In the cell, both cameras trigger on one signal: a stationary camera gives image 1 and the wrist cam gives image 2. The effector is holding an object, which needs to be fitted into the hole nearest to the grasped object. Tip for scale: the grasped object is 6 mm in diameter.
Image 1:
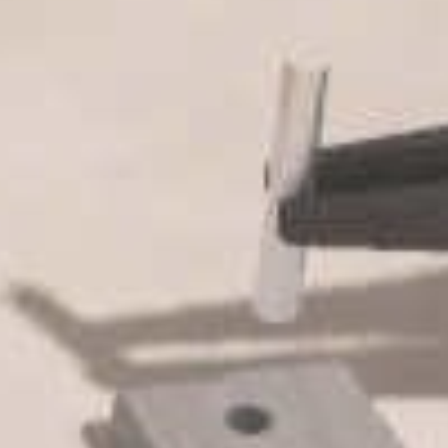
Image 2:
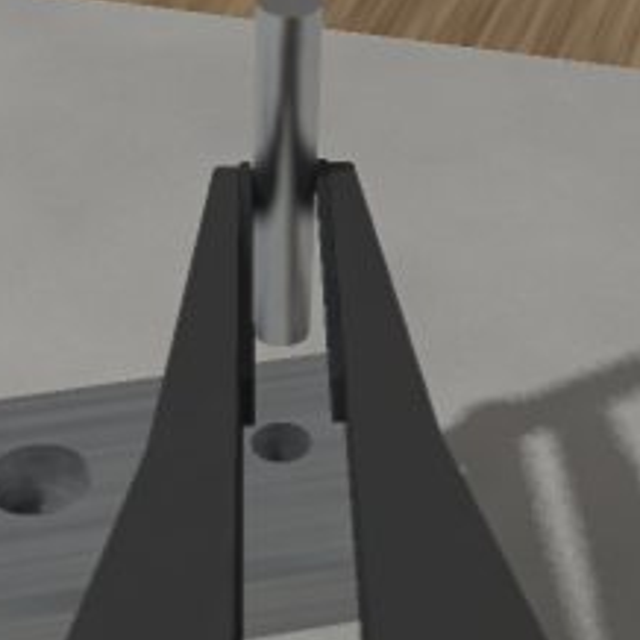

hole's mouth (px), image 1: (248, 420)
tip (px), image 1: (275, 310)
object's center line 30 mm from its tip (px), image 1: (300, 109)
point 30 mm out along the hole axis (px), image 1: (261, 227)
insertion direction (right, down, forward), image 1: [-0.04, 0.91, 0.42]
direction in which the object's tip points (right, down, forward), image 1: [-0.09, 0.92, 0.38]
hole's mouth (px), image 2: (281, 442)
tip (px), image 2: (280, 327)
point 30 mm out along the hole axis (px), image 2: (278, 204)
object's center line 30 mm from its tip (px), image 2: (287, 71)
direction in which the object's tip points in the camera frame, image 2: [-0.02, 0.81, 0.58]
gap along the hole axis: 0.0171 m
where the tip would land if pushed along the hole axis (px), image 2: (282, 458)
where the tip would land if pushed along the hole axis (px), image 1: (267, 419)
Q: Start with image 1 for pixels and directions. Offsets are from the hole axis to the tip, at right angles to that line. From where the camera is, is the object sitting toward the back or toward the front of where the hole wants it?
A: back
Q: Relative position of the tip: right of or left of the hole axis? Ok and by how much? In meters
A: right, 0.0025 m
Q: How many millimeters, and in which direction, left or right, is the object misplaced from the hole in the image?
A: 2.5 mm, right
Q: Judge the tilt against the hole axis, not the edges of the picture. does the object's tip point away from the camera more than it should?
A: no
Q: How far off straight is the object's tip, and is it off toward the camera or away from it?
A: 2°, toward the camera
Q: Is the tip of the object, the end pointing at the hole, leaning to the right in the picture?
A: No
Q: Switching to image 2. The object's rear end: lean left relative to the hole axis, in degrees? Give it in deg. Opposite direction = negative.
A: -2
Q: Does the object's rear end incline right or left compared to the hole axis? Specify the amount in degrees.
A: right, 2 degrees
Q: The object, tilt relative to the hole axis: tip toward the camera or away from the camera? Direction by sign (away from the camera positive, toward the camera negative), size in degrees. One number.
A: 3
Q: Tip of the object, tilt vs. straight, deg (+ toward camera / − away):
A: -3°
